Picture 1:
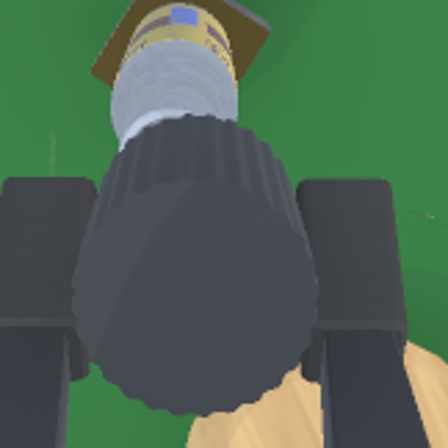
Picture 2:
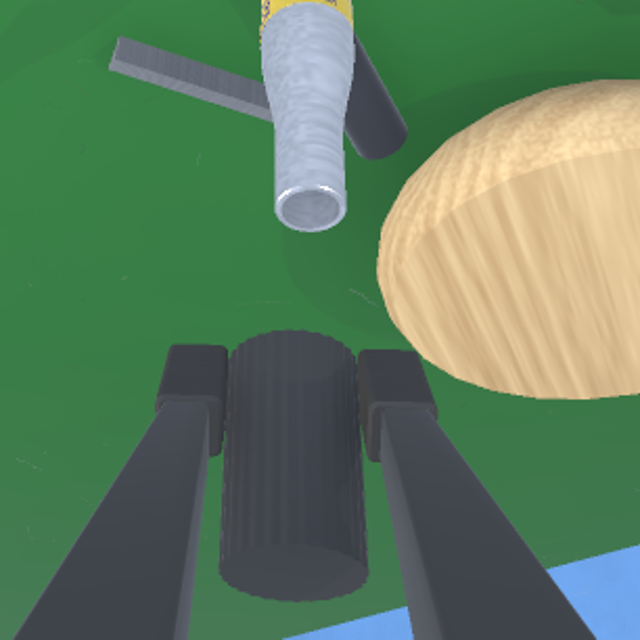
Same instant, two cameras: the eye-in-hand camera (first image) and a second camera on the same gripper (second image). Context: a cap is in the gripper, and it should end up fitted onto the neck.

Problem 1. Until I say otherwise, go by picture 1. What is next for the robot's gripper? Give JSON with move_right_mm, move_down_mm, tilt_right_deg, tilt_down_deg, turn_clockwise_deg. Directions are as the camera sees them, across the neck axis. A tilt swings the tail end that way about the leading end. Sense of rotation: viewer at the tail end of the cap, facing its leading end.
{"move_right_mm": -2.9, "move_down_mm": 0.6, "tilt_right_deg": 0, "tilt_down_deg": 0, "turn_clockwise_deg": 0}
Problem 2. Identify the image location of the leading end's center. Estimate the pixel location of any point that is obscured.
x=195, y=211
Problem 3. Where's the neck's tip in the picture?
x=169, y=159
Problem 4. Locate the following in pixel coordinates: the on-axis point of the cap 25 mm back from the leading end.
x=195, y=286
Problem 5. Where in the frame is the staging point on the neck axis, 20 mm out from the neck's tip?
x=165, y=199
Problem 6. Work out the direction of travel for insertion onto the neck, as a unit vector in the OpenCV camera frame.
[0.04, -0.22, 0.97]
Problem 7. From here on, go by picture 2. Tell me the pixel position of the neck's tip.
x=310, y=209
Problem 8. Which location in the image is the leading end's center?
x=292, y=365
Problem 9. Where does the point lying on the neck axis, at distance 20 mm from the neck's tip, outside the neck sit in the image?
x=312, y=317
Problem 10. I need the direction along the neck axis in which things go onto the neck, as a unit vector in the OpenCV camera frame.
[0.06, -0.74, 0.66]
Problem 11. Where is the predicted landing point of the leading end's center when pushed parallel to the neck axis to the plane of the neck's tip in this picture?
x=291, y=212
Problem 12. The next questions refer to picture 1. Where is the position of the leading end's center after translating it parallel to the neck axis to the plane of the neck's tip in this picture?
x=196, y=154
